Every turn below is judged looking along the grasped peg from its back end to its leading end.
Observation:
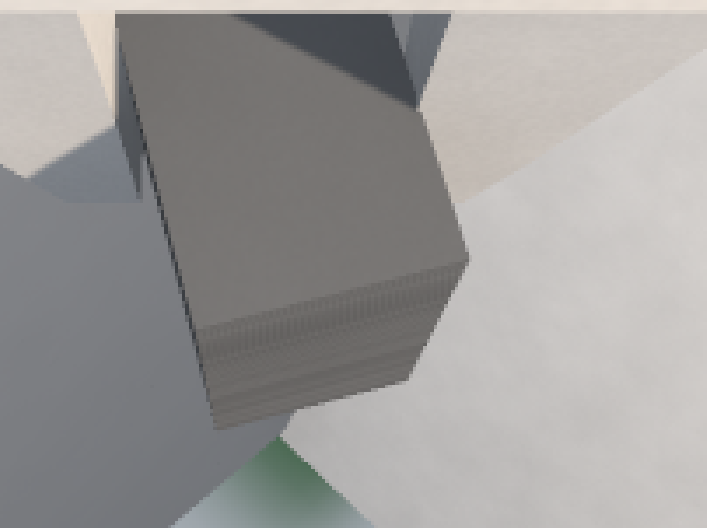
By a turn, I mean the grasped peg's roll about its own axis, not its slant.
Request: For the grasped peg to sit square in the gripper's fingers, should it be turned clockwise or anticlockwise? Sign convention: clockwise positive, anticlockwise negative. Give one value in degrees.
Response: 15
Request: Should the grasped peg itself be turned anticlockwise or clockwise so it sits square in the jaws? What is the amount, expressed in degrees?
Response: clockwise, 15°
